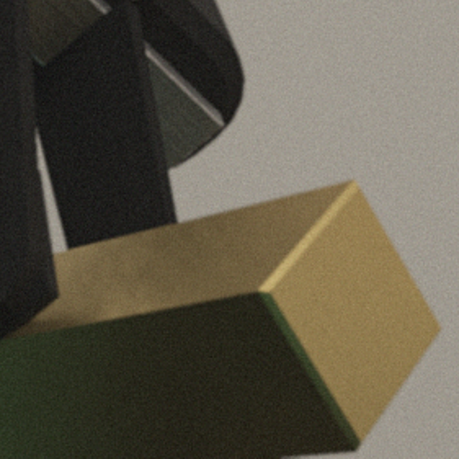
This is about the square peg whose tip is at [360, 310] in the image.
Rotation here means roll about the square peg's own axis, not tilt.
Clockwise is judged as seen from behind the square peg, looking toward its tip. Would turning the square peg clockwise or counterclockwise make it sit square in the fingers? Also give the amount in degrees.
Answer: 20 deg clockwise
